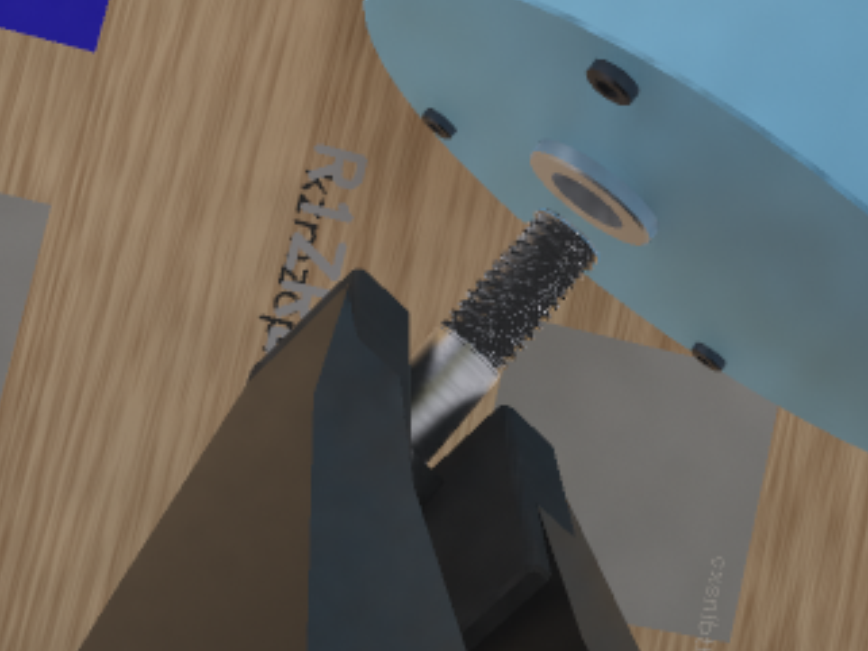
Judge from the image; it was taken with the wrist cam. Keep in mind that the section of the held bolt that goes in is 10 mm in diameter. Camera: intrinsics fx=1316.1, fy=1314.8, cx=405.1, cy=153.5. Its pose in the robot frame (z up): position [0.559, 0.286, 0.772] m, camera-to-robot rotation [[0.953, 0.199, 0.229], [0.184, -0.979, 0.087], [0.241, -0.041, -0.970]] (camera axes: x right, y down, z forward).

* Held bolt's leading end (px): (569, 233)
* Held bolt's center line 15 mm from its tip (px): (490, 325)
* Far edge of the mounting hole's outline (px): (580, 209)
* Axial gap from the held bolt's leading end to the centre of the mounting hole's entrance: 5.3 mm
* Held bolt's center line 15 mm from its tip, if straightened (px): (495, 330)
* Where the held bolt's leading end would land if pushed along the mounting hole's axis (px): (595, 200)
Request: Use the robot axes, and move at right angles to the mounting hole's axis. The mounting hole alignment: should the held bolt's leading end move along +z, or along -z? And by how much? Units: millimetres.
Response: -z, 3.2 mm
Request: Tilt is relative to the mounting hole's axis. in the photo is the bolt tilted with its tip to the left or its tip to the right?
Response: right
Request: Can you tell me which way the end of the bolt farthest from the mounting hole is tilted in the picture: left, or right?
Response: Left
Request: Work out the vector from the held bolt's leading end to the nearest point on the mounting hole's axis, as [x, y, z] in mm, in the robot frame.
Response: [0.1, -0.1, -3.2]
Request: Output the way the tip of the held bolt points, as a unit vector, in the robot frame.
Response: [0.53, 0.85, 0.00]
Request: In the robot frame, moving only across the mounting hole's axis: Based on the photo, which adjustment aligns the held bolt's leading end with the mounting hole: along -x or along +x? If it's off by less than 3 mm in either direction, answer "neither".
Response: neither
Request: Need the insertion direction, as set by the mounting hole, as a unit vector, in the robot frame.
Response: [0.48, 0.88, 0.00]
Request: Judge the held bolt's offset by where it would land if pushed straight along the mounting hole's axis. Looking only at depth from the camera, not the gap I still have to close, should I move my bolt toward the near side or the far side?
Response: Toward the far side.
